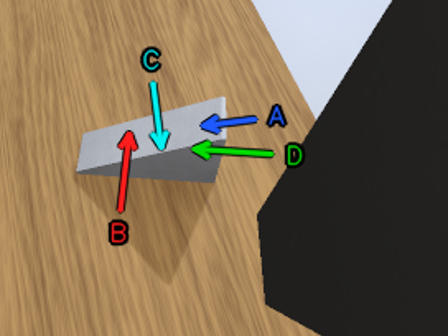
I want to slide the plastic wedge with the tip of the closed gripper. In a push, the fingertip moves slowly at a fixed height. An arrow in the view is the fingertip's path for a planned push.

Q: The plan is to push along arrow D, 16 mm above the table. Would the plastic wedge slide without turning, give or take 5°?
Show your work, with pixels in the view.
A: The push goes from (271, 154) to (194, 149).
In the view, it goes mostly left.
The center of mass is at (167, 146).
The push's line passes through the center of mass.
Pushing left, through the center of mass, slides it with almost no turn.
Answer: Yes
